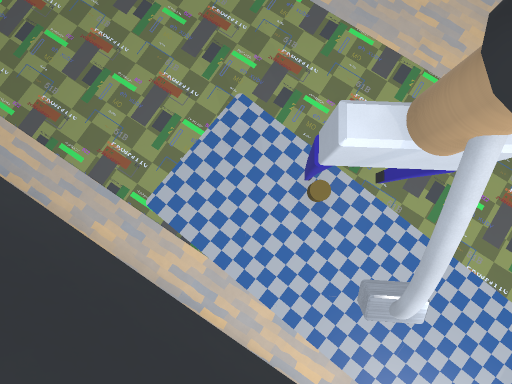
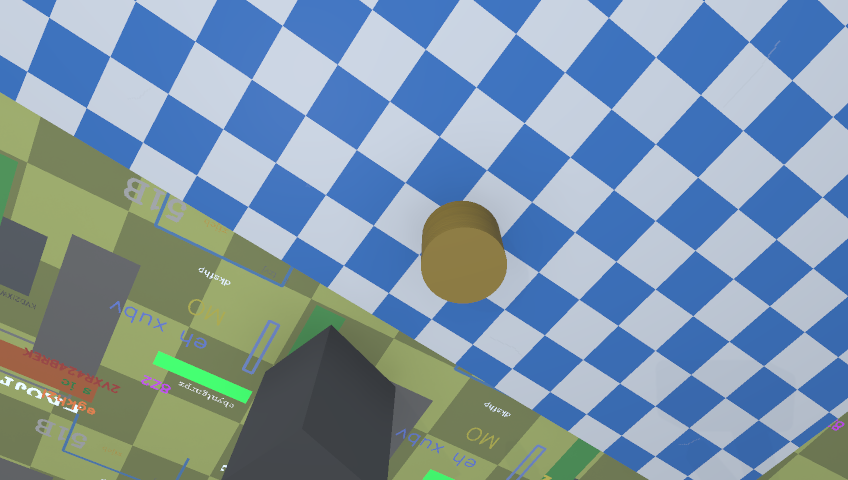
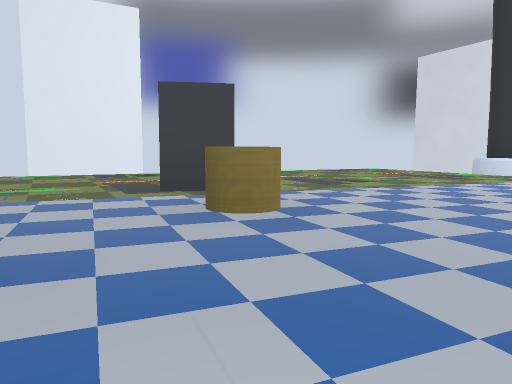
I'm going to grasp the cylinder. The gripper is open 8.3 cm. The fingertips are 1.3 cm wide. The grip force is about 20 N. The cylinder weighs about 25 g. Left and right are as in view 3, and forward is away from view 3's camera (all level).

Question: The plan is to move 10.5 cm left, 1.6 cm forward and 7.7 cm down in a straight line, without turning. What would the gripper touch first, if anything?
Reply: Nothing
